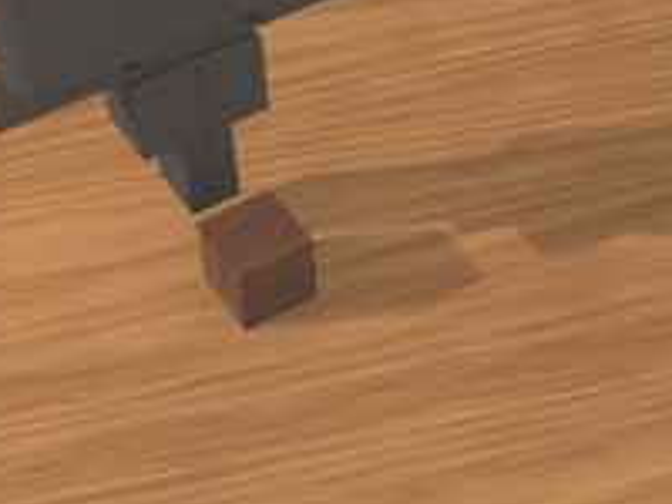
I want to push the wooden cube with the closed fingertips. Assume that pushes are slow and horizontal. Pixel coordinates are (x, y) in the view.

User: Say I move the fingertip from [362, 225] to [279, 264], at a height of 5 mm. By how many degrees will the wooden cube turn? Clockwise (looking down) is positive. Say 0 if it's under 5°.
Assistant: 0
